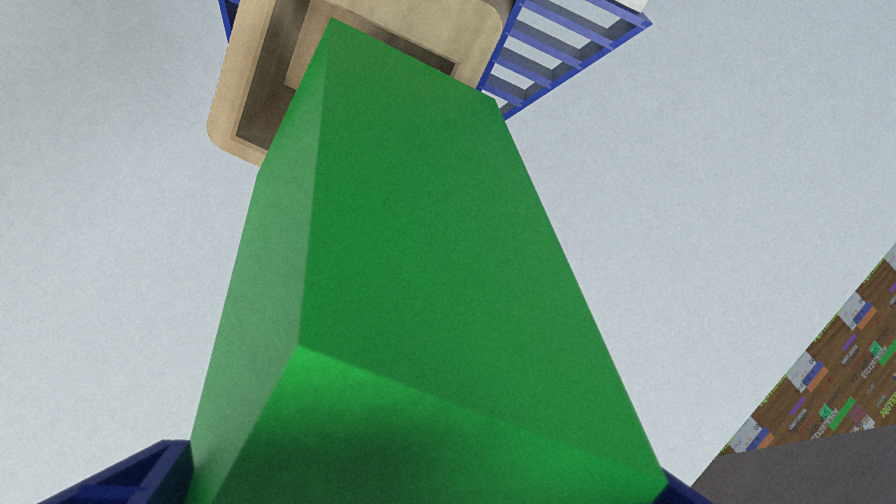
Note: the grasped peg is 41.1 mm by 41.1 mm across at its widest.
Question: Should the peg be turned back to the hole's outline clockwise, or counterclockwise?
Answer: counterclockwise
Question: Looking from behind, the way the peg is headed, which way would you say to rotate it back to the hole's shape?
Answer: Counterclockwise.
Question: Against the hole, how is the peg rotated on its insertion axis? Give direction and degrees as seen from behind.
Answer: Clockwise 5°
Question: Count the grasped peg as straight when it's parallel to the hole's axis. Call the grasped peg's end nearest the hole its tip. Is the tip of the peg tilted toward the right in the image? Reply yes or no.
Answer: no
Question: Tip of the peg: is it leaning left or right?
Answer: Left.
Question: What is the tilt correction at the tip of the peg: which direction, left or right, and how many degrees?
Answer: Right, 16°
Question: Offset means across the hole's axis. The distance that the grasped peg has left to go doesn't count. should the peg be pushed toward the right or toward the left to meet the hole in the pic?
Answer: toward the left
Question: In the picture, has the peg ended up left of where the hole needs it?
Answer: No
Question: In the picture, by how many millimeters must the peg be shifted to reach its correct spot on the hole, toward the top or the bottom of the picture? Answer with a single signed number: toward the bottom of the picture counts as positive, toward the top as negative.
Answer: -2.9 mm
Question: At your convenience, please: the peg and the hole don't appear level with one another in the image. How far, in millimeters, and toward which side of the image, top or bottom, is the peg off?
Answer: Toward the bottom, 2.9 mm
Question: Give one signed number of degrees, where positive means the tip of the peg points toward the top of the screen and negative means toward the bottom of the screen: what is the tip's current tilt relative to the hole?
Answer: -4
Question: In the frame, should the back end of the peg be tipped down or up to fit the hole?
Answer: down
